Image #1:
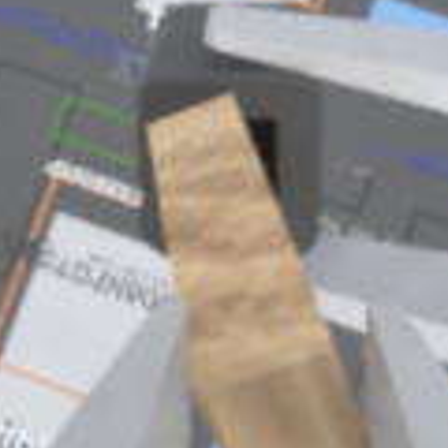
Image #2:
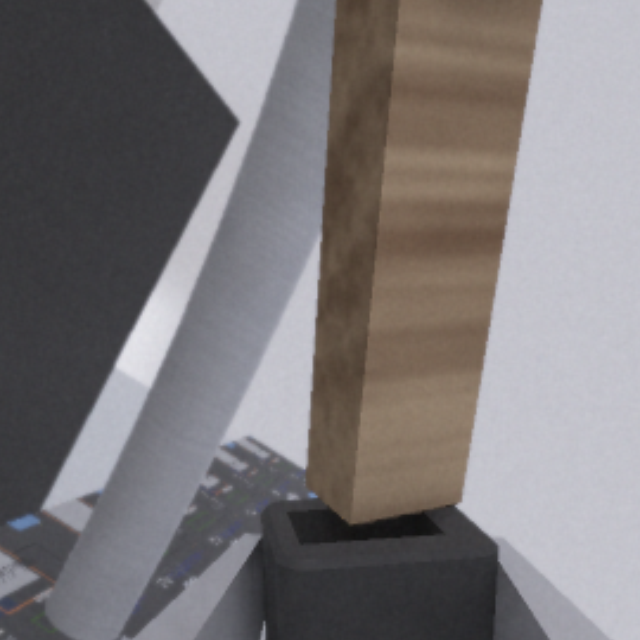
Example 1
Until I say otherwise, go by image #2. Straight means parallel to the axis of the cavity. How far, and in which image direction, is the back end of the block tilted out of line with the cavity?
5° to the right
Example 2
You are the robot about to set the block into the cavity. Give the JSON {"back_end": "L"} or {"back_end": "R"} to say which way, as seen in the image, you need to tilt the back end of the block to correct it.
{"back_end": "L"}
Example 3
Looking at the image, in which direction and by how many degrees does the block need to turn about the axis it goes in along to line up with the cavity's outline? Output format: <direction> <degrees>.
clockwise 19
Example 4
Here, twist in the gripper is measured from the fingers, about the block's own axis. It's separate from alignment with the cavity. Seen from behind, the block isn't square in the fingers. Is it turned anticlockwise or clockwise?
anticlockwise
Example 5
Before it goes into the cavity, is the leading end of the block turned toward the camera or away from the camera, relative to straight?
away
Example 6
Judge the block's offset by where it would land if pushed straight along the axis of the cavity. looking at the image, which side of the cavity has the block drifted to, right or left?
right
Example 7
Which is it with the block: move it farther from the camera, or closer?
Move it closer to the camera, 4 mm.
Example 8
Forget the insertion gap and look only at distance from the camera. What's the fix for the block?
Move it toward the camera.
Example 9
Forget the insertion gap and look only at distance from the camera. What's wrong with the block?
Too far from the camera.
